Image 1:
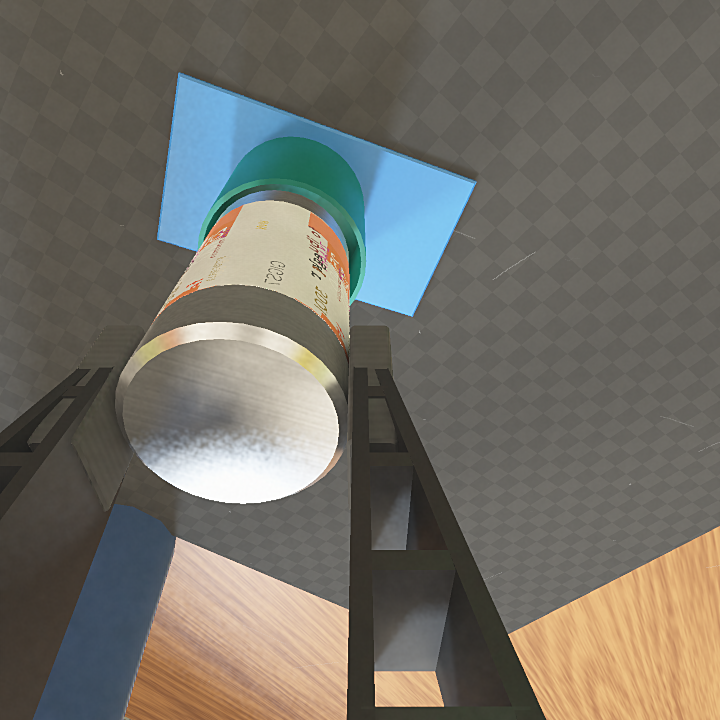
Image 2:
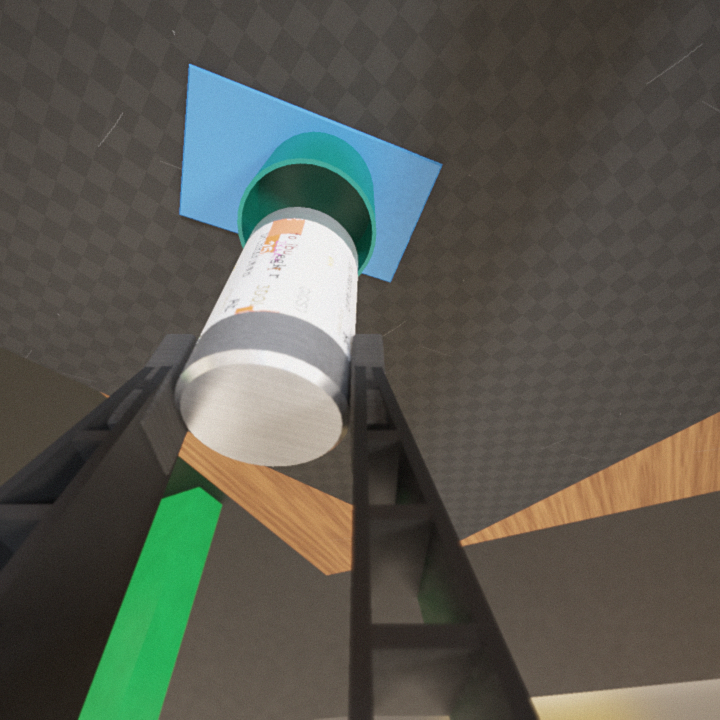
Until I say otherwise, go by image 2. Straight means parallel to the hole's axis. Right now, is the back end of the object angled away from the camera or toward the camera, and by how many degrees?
Away from the camera, 3 degrees
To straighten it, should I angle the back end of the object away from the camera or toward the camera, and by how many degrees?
Toward the camera, 3 degrees
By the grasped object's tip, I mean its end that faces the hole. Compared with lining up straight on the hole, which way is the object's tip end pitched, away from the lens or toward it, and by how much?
Toward the lens, 3°
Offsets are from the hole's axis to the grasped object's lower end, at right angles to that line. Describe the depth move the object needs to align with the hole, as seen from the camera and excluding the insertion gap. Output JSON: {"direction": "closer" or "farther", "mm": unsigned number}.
{"direction": "closer", "mm": 6.2}
